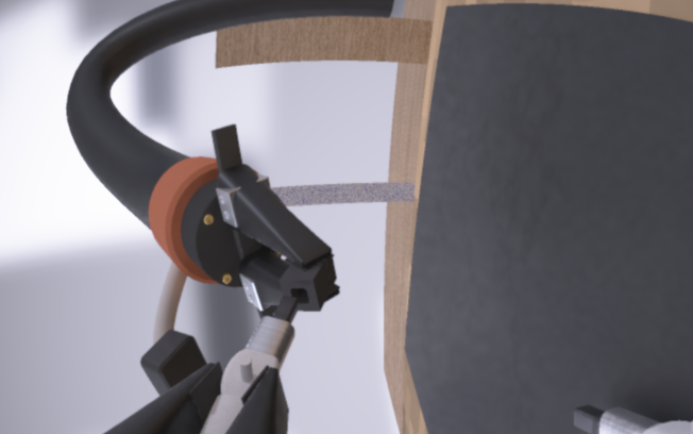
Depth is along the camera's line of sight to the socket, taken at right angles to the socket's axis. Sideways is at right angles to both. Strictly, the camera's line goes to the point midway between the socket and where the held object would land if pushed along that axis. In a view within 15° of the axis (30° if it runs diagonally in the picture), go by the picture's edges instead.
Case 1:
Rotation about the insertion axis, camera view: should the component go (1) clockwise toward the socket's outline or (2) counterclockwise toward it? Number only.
2
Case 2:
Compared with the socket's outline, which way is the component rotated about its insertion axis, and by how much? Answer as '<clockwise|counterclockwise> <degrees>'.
clockwise 18
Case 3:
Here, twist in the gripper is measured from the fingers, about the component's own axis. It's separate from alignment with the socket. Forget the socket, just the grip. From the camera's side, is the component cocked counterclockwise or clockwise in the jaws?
clockwise
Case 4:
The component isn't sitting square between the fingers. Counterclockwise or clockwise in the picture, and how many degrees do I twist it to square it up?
Counterclockwise, 18°
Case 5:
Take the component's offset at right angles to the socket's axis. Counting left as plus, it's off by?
2 mm
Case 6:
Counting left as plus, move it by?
-2 mm
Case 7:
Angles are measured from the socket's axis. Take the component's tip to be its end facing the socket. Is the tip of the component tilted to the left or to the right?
The tip is tilted to the left.
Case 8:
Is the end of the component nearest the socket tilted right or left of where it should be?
left
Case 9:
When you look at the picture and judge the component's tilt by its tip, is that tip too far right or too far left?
The tip is too far left.
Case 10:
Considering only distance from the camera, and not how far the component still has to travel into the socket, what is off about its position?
It is too close to the camera
